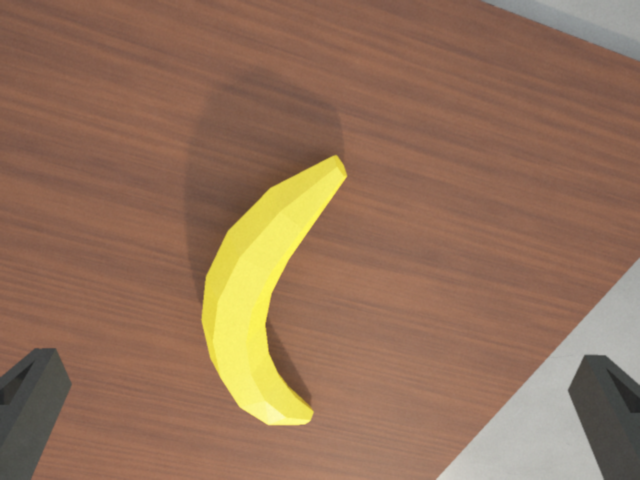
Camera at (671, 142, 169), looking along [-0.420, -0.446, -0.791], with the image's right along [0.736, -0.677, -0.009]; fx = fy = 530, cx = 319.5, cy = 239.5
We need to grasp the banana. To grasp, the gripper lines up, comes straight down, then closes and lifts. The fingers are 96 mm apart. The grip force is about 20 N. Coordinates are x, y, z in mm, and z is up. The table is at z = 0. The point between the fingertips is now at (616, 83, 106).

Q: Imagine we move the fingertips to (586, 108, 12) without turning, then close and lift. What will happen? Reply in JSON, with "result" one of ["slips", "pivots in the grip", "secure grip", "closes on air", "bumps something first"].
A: {"result": "closes on air"}

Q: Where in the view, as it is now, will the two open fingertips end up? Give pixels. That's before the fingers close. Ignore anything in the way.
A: (61, 142) and (351, 146)
